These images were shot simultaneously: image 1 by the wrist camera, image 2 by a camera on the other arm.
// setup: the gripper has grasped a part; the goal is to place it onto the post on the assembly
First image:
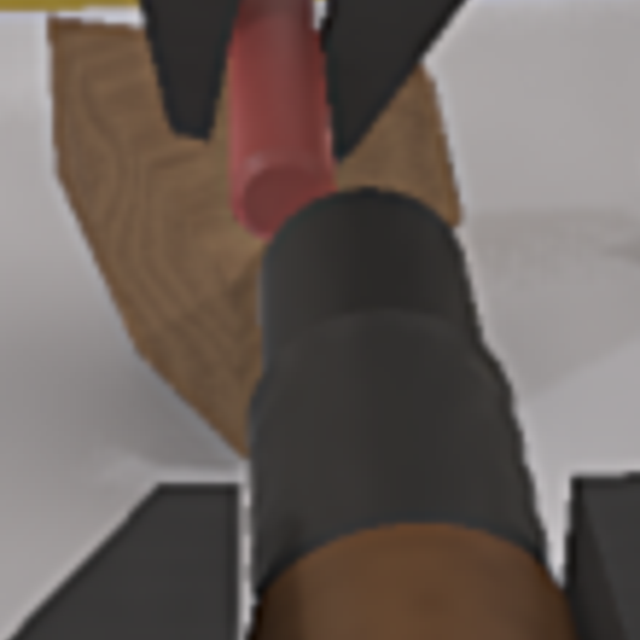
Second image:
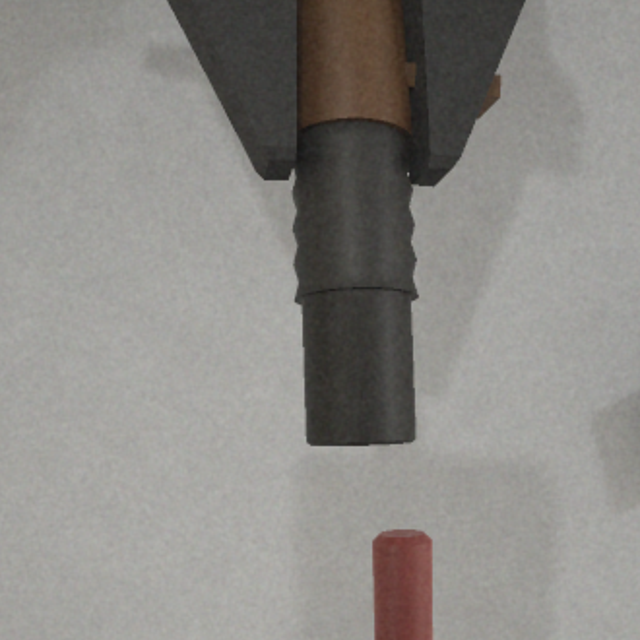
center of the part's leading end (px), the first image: [363, 276]
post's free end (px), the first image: [283, 201]
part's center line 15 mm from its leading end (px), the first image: [385, 456]
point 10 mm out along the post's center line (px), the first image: [288, 299]
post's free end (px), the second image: [401, 533]
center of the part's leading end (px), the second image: [361, 443]
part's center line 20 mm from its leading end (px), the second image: [353, 220]
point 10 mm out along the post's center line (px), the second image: [398, 421]
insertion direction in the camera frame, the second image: [0.03, 1.00, 0.05]
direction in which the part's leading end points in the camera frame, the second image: [0.03, 1.00, 0.05]
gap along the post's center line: 8.2 mm
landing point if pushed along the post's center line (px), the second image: [364, 536]
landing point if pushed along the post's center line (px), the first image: [353, 198]
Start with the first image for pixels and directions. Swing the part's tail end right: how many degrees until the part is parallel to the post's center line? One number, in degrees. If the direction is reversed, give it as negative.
0.0
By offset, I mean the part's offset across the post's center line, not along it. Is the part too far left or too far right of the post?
right
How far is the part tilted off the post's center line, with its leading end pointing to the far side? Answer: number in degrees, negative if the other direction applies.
0.0
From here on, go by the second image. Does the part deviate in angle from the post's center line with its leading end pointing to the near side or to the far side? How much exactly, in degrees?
0.0°
